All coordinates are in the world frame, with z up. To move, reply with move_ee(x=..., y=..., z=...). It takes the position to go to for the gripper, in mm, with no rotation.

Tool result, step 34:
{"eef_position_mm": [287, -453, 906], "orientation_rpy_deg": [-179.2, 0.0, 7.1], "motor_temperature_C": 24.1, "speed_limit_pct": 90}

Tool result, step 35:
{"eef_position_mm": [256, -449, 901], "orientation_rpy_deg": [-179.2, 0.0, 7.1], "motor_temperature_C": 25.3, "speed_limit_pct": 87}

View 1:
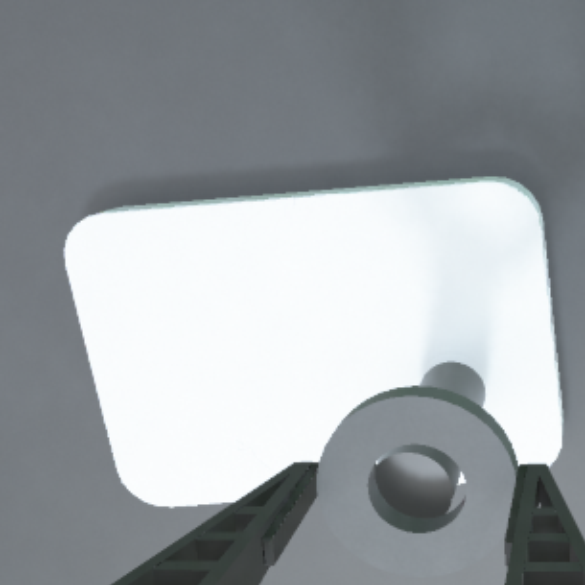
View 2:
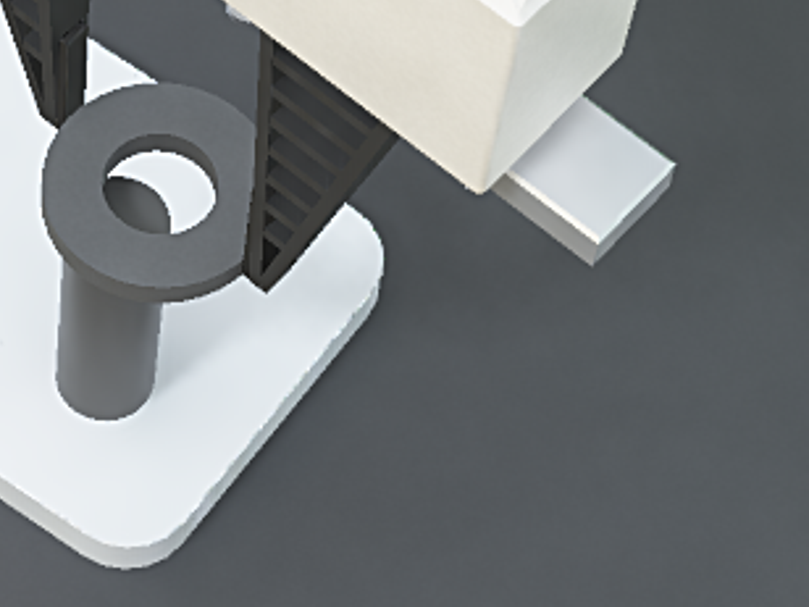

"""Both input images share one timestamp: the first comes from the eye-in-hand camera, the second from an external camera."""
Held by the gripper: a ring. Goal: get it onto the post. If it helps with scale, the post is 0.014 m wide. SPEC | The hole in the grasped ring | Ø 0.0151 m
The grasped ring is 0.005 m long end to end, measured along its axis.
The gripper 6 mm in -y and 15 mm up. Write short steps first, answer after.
Now at [256, -449, 901]
Move by [0, -6, 15]
x: 256 + 0 = 256
y: -449 - 6 = -455
z: 901 + 15 = 916
Final answer: move_ee(x=256, y=-455, z=916)

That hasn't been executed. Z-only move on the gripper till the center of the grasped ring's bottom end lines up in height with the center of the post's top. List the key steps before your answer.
Now at [256, -449, 901]
Move by [0, 0, -3]
x: 256 + 0 = 256
y: -449 + 0 = -449
z: 901 - 3 = 898
Final answer: move_ee(x=256, y=-449, z=898)

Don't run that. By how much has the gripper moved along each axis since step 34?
[-31, 4, -5]

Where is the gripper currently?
[256, -449, 901]
